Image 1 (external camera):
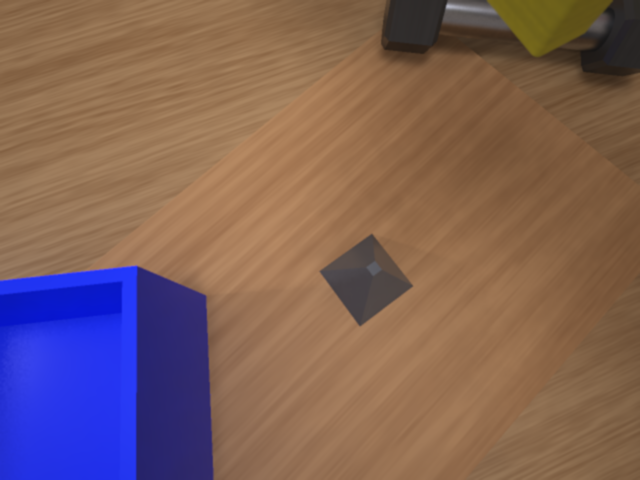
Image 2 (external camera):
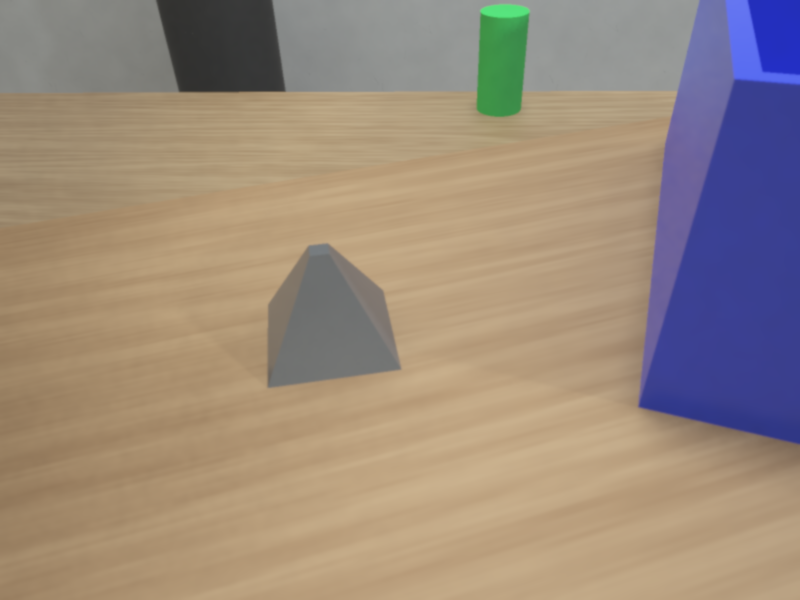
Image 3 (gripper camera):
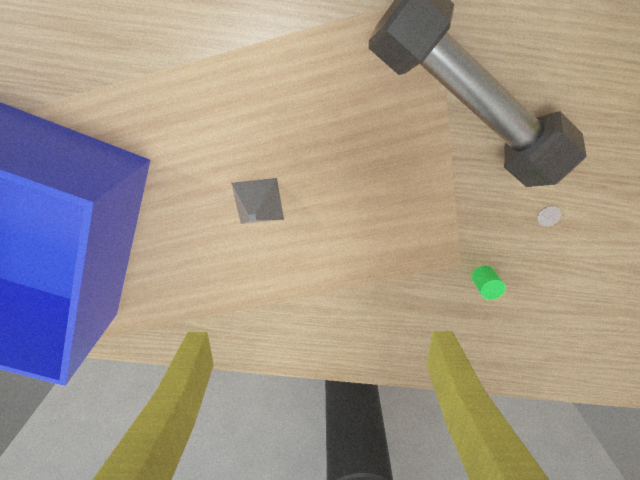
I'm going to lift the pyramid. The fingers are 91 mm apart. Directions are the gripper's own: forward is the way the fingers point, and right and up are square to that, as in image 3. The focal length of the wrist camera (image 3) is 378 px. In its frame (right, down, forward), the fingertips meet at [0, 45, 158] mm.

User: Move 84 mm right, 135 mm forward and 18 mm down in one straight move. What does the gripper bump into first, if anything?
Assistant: Nothing

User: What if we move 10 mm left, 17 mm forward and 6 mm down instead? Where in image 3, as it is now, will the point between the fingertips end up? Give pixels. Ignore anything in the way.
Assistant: [298, 332]

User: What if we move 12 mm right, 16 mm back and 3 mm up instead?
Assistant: [351, 373]
